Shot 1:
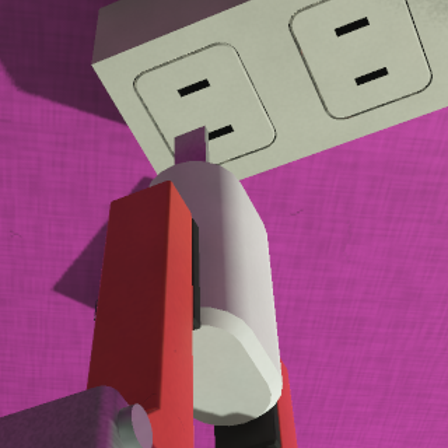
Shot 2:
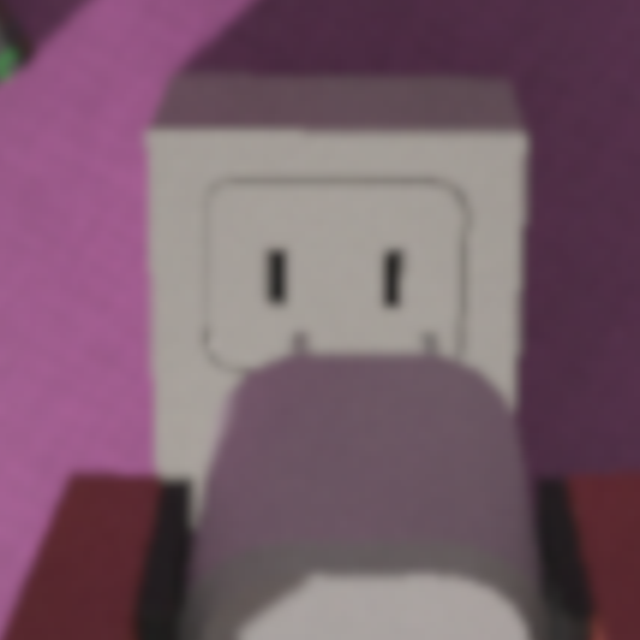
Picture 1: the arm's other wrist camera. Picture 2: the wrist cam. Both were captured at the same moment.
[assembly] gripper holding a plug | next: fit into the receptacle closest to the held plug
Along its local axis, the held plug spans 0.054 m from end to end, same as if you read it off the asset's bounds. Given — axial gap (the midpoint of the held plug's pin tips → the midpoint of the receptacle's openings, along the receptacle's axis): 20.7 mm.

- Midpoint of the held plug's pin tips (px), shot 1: (205, 157)
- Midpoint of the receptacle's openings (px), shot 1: (206, 111)
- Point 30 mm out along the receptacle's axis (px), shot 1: (209, 201)
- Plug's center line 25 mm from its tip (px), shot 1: (208, 244)
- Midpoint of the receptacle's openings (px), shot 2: (334, 277)
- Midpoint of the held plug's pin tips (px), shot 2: (364, 360)
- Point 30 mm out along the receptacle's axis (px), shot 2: (329, 390)
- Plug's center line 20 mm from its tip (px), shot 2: (364, 448)
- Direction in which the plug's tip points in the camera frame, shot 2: [0.00, -0.29, 0.96]
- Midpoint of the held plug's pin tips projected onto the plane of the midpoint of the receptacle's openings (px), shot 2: (364, 285)
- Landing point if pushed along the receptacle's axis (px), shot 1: (203, 97)
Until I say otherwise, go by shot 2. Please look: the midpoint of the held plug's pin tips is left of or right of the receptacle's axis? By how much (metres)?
0.0033 m right
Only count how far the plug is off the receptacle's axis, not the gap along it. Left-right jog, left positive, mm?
3.3 mm
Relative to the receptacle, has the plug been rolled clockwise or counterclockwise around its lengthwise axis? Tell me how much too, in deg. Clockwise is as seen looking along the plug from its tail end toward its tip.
1 deg counterclockwise
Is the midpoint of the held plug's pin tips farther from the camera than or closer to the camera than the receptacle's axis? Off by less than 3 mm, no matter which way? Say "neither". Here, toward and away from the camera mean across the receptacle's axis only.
neither
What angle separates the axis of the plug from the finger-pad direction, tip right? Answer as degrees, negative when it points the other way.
0
